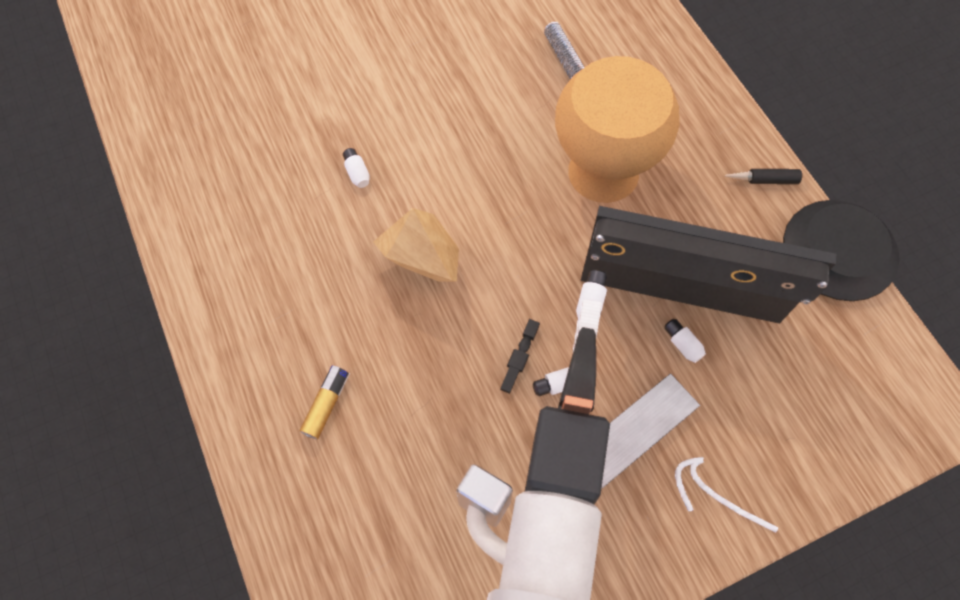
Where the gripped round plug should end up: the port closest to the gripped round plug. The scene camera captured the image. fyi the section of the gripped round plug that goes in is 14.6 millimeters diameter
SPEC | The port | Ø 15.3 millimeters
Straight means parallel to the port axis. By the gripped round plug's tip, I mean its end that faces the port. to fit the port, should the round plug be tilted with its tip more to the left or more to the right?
left
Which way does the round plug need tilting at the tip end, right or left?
Left
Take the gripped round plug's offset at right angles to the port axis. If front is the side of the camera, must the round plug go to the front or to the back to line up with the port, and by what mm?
To the back, 9 mm.
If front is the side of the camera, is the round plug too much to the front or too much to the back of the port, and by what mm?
Too much to the front, 9 mm.
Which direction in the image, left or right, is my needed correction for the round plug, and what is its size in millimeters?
Right, 8 mm
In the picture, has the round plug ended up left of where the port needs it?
Yes
